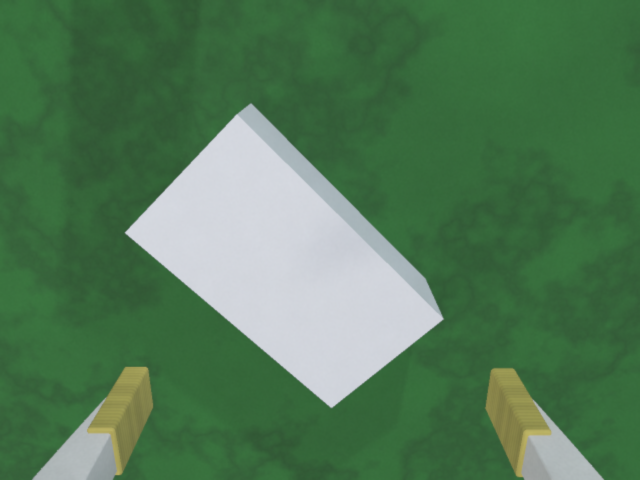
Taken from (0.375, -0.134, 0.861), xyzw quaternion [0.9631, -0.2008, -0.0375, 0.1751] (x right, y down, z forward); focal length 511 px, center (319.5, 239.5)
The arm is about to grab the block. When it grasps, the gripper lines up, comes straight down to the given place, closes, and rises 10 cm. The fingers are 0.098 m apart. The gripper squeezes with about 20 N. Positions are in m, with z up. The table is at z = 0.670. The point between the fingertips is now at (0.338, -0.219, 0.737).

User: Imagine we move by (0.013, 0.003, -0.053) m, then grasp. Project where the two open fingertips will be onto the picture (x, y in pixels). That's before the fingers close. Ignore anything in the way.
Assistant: (220, 283) and (476, 284)

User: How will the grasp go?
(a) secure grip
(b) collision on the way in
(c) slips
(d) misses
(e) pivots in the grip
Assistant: b

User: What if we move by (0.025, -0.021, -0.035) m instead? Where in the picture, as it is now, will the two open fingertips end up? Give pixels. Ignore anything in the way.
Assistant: (270, 347) and (541, 348)

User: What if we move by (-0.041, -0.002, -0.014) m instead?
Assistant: (60, 408) and (358, 409)
